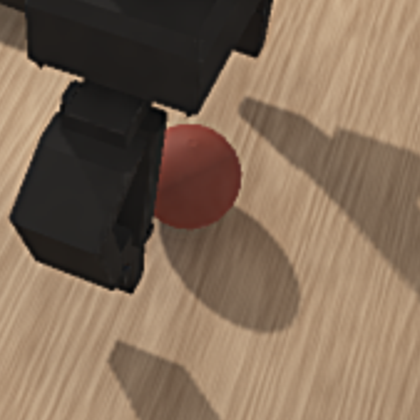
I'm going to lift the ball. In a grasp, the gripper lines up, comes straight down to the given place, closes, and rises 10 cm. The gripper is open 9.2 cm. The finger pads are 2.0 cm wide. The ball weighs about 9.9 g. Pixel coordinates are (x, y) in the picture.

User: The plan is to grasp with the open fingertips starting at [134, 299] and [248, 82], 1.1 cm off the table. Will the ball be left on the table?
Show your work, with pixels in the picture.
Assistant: Way in: clear.
The fingers overlap it by 2.1 cm from their tips.
Width at the pads: 3.0 cm
Once gripped, the pads press on it head-on.
Weight: about 9.9 g
Center of mass: [188, 176], 0.2 cm horizontally from the middle of where it's gripped
The pads can hold that.
Answer: No.
